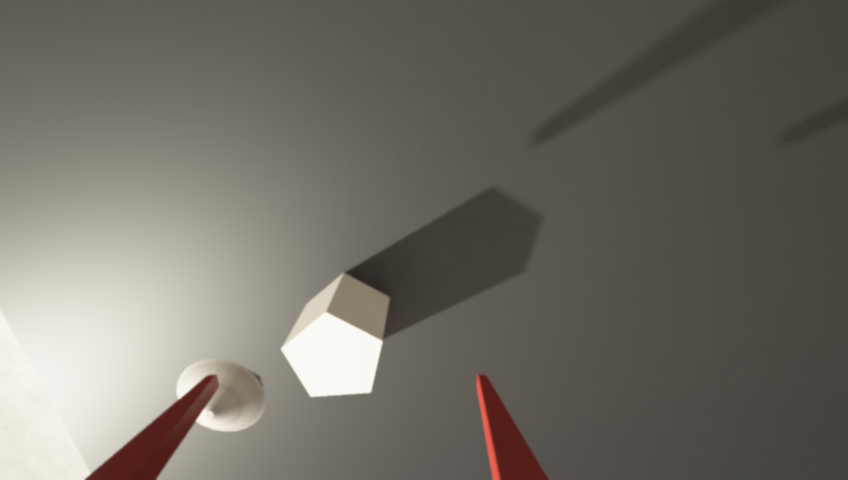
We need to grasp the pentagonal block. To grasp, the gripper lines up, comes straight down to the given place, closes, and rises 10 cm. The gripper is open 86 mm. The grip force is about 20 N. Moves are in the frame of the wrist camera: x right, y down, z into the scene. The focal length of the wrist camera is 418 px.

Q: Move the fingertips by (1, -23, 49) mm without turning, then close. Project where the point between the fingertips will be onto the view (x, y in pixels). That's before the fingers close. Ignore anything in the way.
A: (370, 293)

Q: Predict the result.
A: It slips out as the fingers close.

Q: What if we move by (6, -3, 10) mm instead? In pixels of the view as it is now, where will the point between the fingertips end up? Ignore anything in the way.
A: (368, 361)

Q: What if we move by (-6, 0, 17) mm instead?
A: (339, 365)

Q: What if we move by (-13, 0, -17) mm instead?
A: (292, 400)
